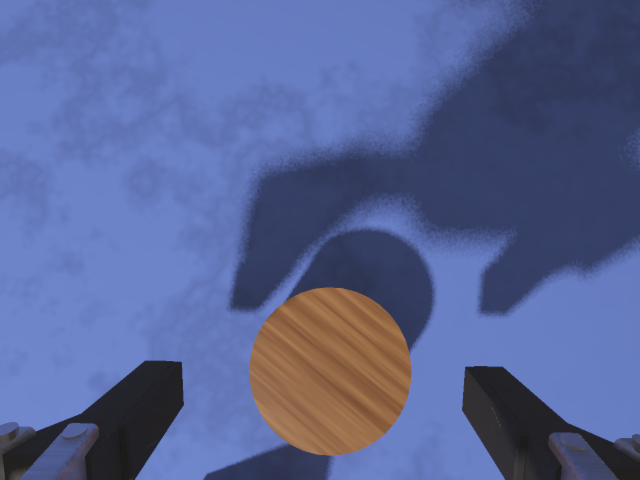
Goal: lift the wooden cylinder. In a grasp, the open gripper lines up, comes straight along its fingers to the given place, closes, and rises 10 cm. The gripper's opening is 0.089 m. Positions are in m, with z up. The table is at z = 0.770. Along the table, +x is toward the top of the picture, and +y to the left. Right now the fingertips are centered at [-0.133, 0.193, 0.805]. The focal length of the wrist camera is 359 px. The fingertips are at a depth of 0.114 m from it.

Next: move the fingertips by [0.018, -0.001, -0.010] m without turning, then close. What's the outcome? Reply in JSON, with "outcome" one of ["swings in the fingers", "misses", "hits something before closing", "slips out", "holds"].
{"outcome": "holds"}
